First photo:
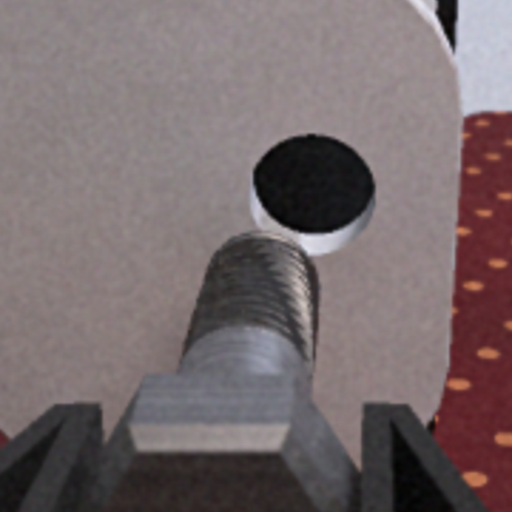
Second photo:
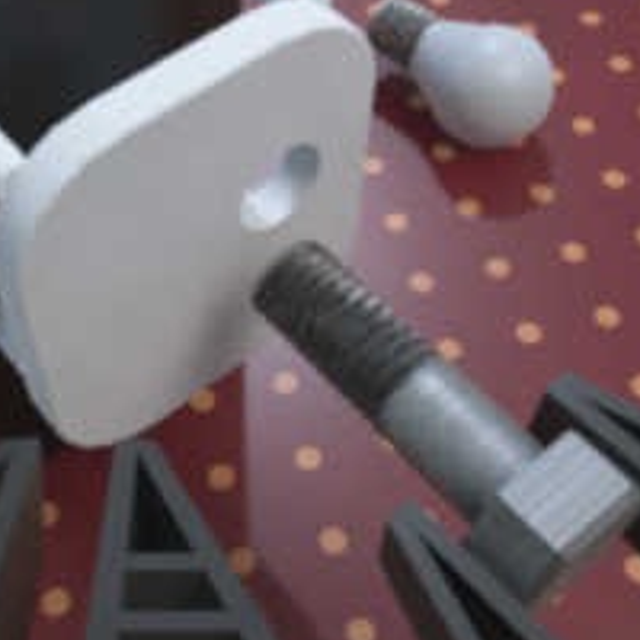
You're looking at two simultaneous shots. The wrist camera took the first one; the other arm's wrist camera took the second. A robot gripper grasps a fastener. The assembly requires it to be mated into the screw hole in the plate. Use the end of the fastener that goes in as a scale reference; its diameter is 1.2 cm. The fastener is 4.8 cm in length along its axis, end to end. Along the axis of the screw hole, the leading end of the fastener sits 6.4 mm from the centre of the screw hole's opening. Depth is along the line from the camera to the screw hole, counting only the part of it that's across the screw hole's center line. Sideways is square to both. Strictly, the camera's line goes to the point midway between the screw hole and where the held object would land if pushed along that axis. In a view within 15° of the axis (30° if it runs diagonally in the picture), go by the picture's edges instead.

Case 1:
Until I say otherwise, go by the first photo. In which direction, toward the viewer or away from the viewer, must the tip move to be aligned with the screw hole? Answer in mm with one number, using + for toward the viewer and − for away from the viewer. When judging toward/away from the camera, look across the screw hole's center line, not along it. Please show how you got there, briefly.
The first photo: tip at [262, 283], screw hole at [312, 195]
The second photo: tip at [284, 273], screw hole at [280, 188]
Let g be the gap along the axis, d the offset away from the first photo's camera, and s the offset to the right in the first photo
s ≈ -3.6 mm
In the first photo it looks 9.5 mm out along the axis: 0.33 g + 0.94 d + 0.04 s = 9.5
In the second photo it looks 7.6 mm out along the axis: 0.88 g + 0.39 d + 0.29 s = 7.6
Solving: g = 6.2 mm, d = 8.1 mm
Answer: 8.1
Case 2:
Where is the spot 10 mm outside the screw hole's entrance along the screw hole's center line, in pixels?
[308, 229]
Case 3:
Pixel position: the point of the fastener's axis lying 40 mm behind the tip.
[223, 494]
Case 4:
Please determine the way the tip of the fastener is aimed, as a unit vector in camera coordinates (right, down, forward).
[0.00, -0.31, 0.95]
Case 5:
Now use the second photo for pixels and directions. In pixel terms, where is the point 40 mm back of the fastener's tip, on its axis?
[526, 505]
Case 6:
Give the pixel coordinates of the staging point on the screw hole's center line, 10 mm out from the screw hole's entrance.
[334, 236]
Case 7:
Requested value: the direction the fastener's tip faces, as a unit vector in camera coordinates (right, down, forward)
[-0.61, -0.62, 0.50]
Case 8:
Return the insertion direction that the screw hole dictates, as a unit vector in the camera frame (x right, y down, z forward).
[-0.61, -0.62, 0.50]
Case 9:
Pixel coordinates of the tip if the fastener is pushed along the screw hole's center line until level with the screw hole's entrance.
[252, 242]
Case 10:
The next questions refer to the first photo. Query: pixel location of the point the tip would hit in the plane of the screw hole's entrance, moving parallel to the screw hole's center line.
[266, 260]
